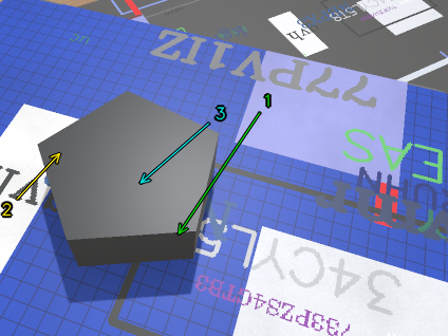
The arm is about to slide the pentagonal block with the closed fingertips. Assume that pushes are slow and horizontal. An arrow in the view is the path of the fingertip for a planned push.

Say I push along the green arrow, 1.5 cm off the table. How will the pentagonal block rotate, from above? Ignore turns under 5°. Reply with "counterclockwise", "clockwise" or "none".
clockwise
